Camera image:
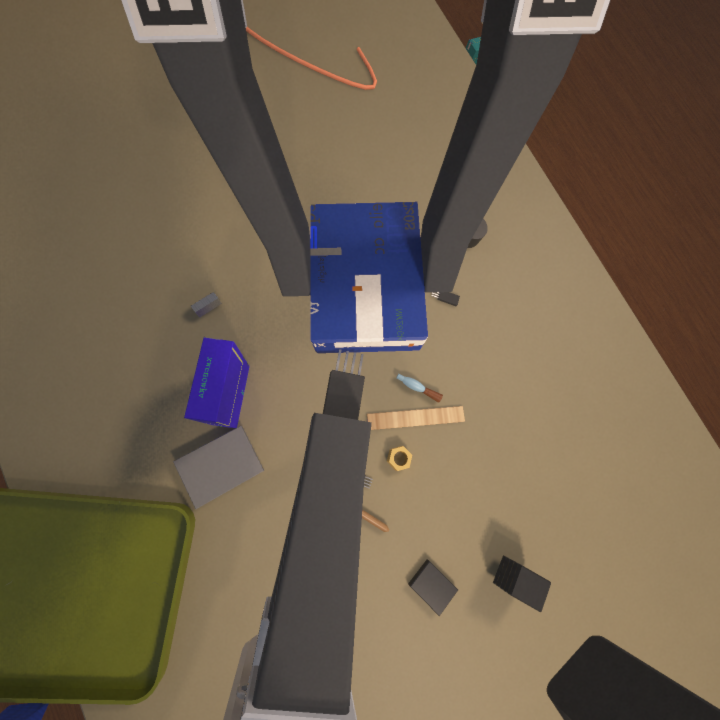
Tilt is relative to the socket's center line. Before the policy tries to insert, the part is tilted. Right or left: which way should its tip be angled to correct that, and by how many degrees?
Left, 11 degrees

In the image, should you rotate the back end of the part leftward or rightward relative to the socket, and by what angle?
Rightward, 11°

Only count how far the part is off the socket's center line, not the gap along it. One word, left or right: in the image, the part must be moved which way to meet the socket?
right

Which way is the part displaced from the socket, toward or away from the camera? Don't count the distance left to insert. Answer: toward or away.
away

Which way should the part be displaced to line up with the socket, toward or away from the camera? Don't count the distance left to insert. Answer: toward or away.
toward

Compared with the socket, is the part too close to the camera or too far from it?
Too far
